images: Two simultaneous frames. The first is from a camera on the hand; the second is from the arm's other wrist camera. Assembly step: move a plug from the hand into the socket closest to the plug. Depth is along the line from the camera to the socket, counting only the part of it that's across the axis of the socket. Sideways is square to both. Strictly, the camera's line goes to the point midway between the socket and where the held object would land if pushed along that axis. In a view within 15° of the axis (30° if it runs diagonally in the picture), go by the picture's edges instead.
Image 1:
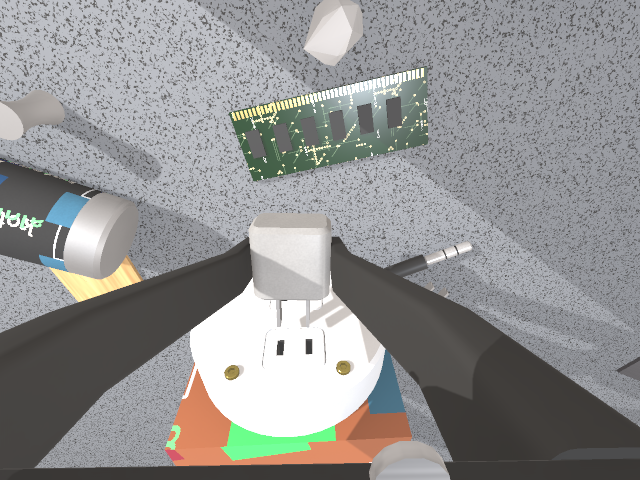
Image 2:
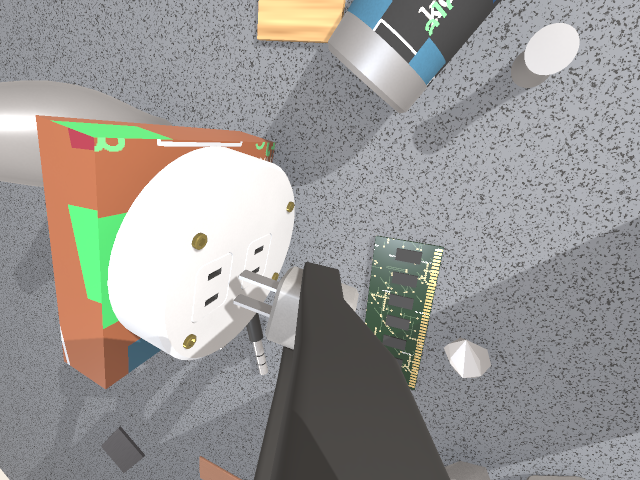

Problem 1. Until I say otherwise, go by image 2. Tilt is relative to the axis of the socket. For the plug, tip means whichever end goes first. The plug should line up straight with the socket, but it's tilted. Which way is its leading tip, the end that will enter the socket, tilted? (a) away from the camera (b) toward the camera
b
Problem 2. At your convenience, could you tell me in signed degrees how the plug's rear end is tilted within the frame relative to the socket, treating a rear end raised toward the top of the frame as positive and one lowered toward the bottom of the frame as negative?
+5°
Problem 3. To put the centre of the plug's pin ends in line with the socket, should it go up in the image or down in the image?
Down
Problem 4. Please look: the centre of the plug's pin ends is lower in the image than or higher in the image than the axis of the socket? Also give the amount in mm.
4.9 mm higher
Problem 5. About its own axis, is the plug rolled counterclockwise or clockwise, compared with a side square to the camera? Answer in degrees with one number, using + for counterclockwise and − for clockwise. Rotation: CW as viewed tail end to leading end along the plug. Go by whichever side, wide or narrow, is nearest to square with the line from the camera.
+34
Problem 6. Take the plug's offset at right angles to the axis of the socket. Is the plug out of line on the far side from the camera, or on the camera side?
On the far side from the camera, 5.6 mm.
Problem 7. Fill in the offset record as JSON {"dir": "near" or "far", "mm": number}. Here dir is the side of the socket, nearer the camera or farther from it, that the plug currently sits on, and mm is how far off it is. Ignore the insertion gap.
{"dir": "far", "mm": 5.6}
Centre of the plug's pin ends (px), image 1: (293, 323)
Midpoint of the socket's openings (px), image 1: (294, 347)
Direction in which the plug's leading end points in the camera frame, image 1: [-0.02, 0.91, 0.42]
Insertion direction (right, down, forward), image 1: [0.00, 0.82, 0.57]
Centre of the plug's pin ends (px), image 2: (238, 286)
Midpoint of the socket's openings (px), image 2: (213, 287)
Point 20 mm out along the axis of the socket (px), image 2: (253, 306)
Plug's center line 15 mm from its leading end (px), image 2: (270, 298)
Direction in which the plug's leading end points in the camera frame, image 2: [-0.94, -0.33, 0.09]
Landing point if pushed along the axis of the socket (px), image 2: (225, 279)
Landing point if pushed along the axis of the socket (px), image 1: (294, 333)
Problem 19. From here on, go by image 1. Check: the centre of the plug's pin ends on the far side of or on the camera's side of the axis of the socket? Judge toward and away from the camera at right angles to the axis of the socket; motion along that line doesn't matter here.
Far side
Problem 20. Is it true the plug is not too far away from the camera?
No
